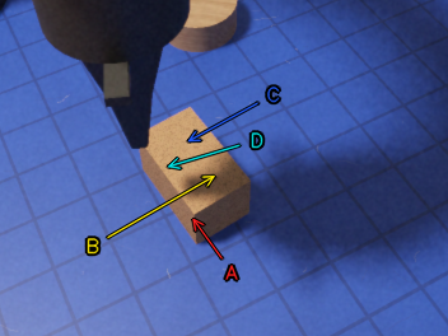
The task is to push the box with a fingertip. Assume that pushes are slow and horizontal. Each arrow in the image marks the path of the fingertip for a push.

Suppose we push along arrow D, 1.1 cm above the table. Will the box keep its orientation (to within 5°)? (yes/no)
no

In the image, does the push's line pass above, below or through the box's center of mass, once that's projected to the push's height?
Above it

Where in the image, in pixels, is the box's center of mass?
(193, 174)

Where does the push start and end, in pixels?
From (239, 145) to (169, 166)
